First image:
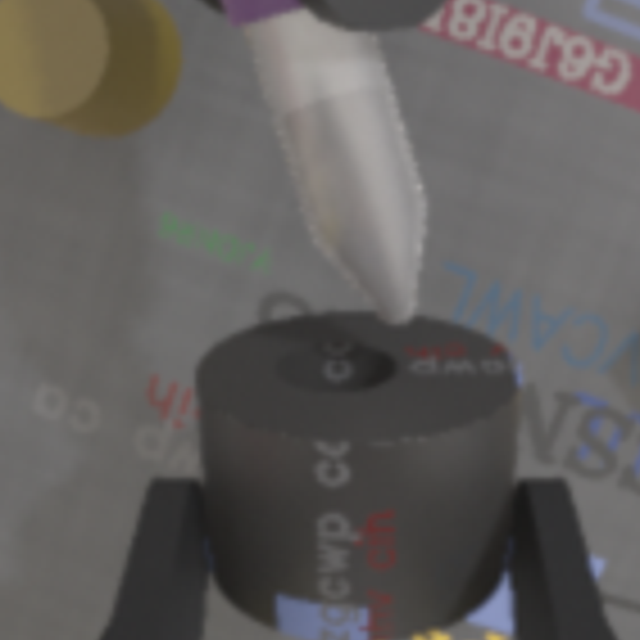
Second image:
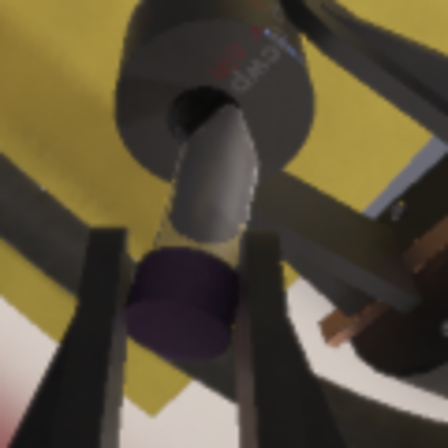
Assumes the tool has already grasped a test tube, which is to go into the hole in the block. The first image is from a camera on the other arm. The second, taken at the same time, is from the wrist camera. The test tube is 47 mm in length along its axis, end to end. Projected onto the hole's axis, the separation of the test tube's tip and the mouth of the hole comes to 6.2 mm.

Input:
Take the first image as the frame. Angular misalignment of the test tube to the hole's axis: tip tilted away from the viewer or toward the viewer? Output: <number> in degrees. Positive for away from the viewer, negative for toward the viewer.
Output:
0

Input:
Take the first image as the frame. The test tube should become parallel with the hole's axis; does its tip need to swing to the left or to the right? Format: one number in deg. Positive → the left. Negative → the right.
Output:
+17

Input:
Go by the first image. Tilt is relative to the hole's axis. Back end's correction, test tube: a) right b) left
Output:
a

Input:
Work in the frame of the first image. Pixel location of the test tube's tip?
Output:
(399, 318)

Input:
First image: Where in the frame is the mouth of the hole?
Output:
(336, 366)

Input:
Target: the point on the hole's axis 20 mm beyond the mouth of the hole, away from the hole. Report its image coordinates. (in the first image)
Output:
(335, 202)

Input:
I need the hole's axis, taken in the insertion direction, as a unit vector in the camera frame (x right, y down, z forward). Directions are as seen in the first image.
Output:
[0.00, 0.97, 0.24]

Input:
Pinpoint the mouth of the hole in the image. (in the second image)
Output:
(204, 119)

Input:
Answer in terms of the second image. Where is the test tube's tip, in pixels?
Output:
(231, 111)

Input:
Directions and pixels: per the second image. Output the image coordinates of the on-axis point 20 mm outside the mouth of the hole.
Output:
(205, 180)

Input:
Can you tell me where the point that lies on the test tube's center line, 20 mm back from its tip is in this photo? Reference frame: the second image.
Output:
(210, 193)

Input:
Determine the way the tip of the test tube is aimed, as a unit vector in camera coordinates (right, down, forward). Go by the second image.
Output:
[0.20, -0.58, 0.79]

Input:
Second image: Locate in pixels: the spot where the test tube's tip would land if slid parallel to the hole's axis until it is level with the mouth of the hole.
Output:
(230, 94)

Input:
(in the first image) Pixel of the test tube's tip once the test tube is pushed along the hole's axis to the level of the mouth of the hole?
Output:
(398, 367)

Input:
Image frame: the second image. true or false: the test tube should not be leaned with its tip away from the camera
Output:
false

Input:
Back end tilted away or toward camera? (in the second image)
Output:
away

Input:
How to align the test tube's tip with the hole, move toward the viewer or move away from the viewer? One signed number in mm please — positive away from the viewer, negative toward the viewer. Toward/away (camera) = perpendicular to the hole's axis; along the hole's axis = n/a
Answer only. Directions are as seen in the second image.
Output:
+5.2

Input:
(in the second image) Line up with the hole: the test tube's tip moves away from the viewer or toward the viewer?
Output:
away
